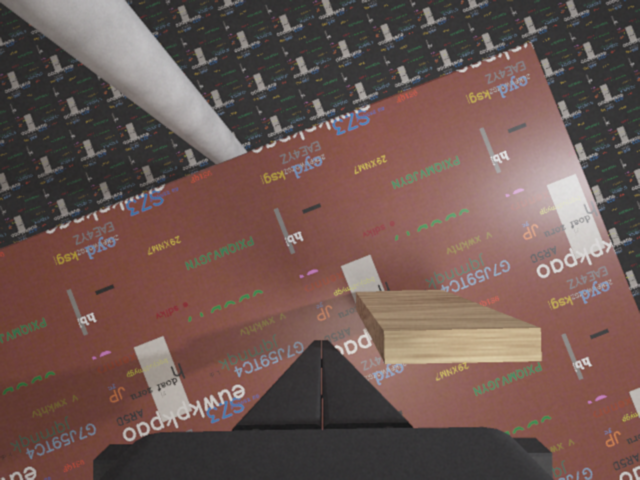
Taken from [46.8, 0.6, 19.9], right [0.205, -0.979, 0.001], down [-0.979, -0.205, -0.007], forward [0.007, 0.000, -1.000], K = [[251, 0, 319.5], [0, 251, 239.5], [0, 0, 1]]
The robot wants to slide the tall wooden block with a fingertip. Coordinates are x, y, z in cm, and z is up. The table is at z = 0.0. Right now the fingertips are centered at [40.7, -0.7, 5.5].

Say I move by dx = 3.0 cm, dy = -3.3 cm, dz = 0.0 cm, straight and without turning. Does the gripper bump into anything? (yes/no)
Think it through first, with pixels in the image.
Path of the gripper's tip: [321, 350] to [388, 310]
Height above the table: 5.5 cm to 5.5 cm
After 1.8 cm, a finger hits the tall wooden block at [385, 343].
Answer: yes

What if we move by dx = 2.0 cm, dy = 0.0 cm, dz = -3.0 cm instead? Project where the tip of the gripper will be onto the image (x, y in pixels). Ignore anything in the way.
[326, 303]
